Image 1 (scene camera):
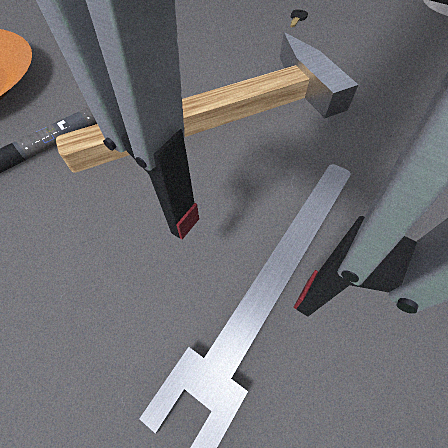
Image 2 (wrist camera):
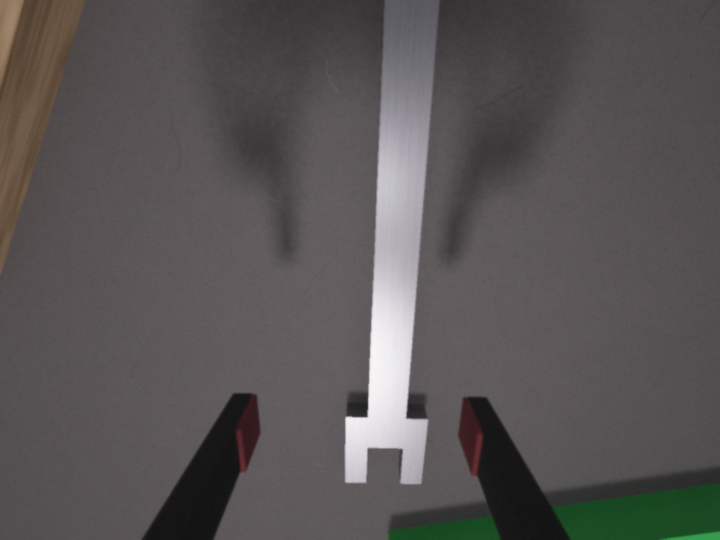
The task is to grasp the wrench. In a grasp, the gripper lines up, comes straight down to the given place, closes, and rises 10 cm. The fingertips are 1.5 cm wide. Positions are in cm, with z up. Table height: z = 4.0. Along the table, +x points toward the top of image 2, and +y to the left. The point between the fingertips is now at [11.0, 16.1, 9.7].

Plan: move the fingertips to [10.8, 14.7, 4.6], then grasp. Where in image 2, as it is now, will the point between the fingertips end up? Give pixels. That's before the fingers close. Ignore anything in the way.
[392, 336]

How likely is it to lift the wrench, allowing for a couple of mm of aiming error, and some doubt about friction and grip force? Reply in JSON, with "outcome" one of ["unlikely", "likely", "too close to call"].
{"outcome": "likely"}
